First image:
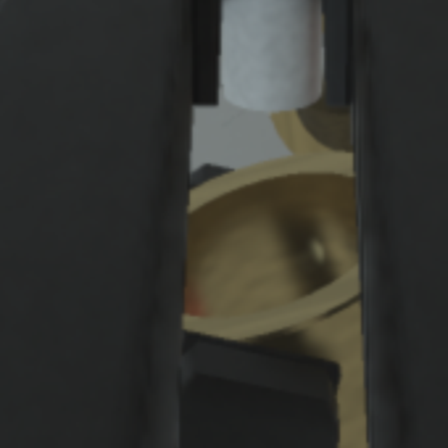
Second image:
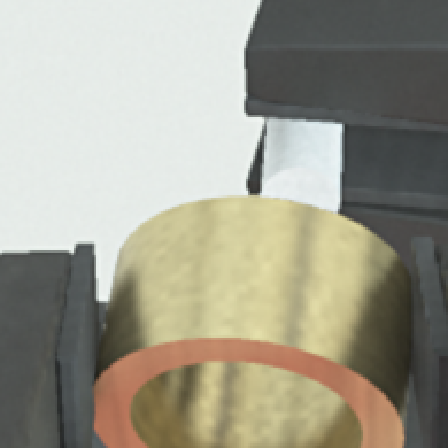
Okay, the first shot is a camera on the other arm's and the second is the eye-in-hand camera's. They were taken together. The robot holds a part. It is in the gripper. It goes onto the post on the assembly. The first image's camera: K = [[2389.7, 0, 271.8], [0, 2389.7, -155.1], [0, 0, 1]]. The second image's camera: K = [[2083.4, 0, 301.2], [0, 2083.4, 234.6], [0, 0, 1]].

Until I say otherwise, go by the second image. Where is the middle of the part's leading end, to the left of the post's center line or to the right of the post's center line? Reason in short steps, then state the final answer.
Leading end at (265, 286), post at (300, 200)
Gap along the axis ≈ 12.2 mm
Pushed straight on, it lands at (272, 194)
Its miss has a component of 28.4 px to the left
Scale that way ≈ 12.1 px/mm
Offset = 28.4 / 12.1 = 2.3 mm
So: Left
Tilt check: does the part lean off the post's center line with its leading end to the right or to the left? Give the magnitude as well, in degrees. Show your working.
Leading end at (265, 286)
10 mm back along its center line: (250, 394)
If it were straight, that would be at (259, 369)
The difference has a component of 7.6 px to the left
At about 13.41 px/mm, that's 7.6 / 13.41 = 0.6 mm
Its rear end leans asin(0.6 / 10) = 3° that way, so its leading end points to the right
So: 3 degrees right
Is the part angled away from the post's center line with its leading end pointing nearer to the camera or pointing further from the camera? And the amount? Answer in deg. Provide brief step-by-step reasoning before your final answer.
If it were straight, the part would be seen about 38° from end-on
It's seen about 55° from end-on
Its rear end leans 55 - 38 = 17° further from the camera, so its leading end points nearer to the camera
So: 17 degrees nearer
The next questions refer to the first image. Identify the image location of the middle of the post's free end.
(272, 92)
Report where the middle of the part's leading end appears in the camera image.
(264, 241)
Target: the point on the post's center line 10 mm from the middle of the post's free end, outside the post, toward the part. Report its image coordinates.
(272, 228)
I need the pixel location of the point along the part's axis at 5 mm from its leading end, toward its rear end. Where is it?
(284, 301)
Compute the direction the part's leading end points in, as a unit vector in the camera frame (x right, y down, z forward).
[-0.28, -0.89, -0.35]
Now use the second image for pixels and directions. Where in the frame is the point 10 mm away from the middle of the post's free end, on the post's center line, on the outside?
(296, 274)
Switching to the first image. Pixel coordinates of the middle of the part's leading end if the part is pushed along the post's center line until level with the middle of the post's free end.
(264, 78)
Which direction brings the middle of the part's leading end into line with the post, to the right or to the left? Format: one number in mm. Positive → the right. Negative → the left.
+0.5
